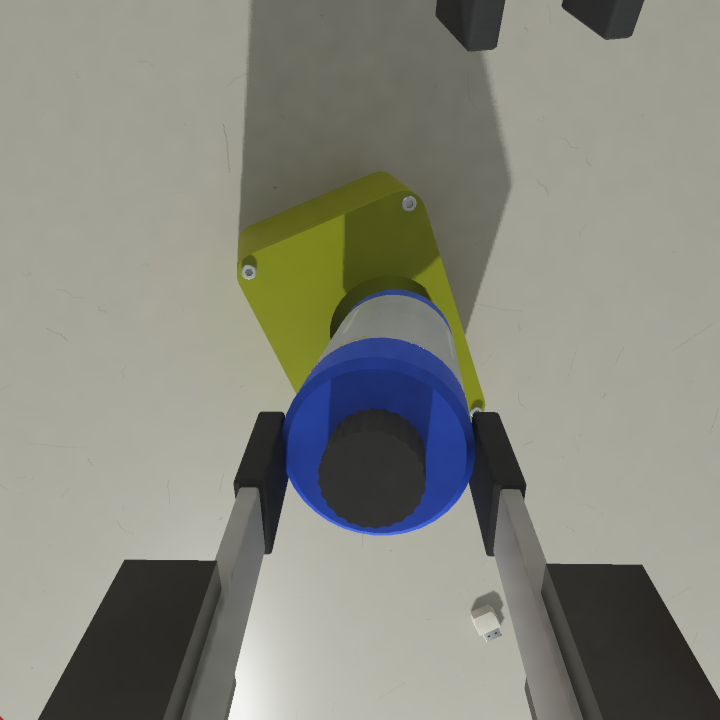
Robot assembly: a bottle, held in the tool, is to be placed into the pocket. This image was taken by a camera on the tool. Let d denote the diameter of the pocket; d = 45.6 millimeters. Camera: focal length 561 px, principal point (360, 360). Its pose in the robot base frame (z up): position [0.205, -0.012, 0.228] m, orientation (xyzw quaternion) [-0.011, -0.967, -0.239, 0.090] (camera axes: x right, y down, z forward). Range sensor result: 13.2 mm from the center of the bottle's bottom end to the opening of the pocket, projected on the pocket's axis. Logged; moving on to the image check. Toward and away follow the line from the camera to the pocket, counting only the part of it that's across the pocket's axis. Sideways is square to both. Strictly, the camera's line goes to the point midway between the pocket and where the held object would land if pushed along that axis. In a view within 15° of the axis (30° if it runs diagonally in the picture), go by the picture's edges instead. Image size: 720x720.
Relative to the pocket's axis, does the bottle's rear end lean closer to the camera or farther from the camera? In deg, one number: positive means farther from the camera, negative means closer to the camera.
-18
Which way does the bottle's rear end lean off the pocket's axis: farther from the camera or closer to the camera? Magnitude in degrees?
18° closer
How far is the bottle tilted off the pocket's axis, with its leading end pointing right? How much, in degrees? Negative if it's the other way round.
+9
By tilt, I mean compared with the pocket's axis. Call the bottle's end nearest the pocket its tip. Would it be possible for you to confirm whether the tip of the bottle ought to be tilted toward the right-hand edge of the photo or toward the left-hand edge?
It ought to be tilted toward the left-hand edge.
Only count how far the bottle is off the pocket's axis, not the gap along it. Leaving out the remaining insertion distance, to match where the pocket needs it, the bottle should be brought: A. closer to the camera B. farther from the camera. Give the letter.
A
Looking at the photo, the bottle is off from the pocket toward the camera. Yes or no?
No
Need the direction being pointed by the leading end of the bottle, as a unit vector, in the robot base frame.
[-0.28, 0.20, -0.94]
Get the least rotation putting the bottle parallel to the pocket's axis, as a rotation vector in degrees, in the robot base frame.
[-11, -16, 0]
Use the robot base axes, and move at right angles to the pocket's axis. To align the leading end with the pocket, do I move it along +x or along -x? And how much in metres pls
0.001 m +x
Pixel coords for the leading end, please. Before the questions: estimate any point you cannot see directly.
(395, 345)
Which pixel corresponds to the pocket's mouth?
(385, 329)
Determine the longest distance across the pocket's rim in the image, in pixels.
113
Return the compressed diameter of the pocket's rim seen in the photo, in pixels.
99
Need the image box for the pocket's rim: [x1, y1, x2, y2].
[329, 275, 439, 378]
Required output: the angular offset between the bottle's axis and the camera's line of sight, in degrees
15
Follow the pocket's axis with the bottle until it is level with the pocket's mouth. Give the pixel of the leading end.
(387, 330)
